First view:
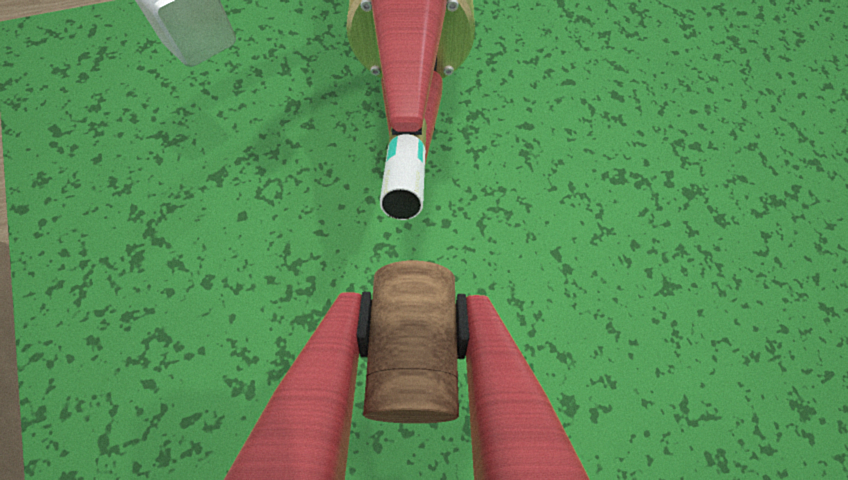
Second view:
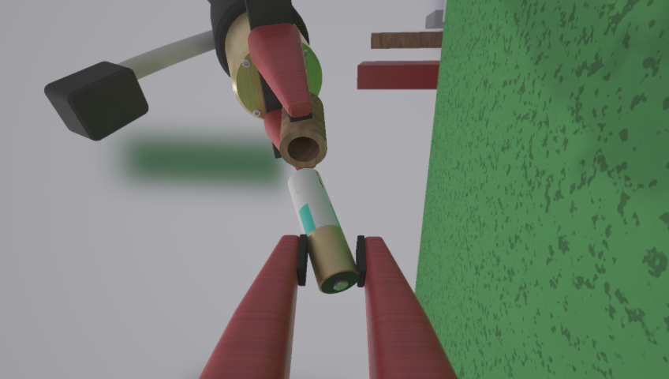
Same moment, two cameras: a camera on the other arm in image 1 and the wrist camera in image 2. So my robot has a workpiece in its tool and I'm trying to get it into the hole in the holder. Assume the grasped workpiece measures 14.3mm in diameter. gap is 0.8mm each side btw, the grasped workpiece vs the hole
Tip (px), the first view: [401, 204]
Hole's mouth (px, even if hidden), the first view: [414, 279]
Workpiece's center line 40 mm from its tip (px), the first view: [407, 138]
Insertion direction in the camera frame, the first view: [-0.01, 0.86, -0.51]
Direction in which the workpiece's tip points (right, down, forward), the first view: [-0.03, 0.72, -0.69]
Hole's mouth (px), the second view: [303, 149]
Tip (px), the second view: [304, 180]
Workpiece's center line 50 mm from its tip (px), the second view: [340, 283]
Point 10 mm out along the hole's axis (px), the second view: [303, 162]
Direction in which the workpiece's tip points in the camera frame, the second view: [-0.30, -0.69, 0.66]
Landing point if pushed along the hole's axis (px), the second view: [303, 141]
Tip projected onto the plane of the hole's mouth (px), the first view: [397, 279]
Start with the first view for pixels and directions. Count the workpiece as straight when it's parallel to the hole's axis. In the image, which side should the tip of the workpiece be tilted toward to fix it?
Right
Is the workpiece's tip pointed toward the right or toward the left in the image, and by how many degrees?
Toward the left, 2°
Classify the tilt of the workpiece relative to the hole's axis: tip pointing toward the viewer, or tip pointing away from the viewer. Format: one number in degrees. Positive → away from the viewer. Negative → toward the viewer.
-13
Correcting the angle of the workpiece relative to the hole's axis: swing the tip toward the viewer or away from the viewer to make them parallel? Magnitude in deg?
Away, 13°
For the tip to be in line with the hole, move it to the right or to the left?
Right
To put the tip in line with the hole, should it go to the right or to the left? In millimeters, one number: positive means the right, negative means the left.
+5
